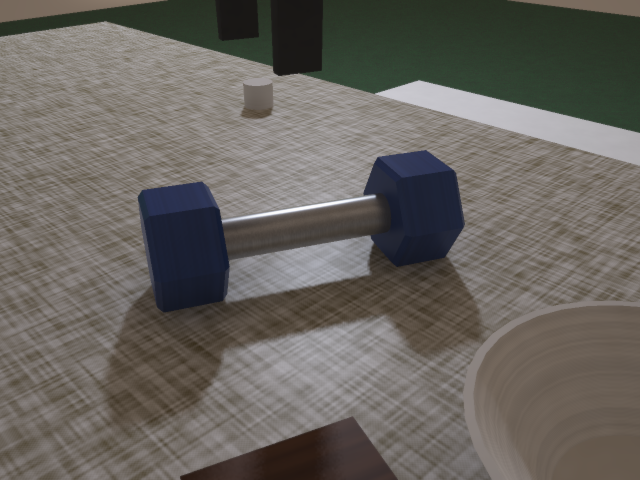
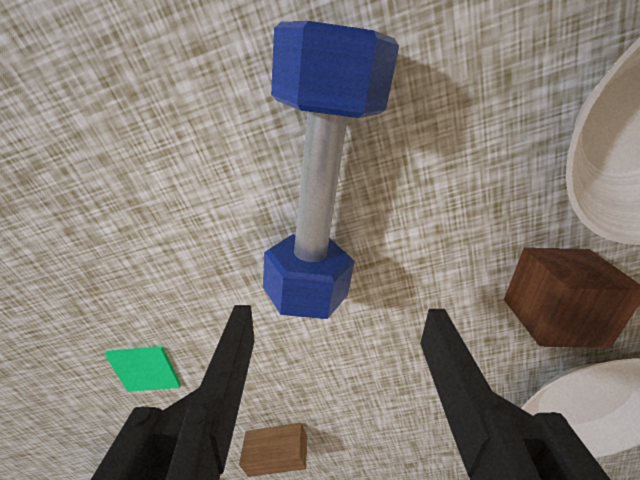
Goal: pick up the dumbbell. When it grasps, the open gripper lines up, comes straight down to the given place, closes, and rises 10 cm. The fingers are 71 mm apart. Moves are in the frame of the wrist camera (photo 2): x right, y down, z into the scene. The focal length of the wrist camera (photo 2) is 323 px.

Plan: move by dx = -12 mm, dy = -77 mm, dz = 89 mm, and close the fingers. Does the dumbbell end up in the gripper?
Yes.

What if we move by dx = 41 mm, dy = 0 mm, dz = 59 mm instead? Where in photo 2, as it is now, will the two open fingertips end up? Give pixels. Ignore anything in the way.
(341, 298) and (460, 300)

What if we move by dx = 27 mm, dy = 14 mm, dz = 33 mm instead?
(319, 334) and (456, 336)

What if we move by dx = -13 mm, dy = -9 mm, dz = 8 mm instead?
(226, 299) and (388, 302)

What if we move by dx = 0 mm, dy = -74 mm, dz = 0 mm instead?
(253, 144) and (424, 148)
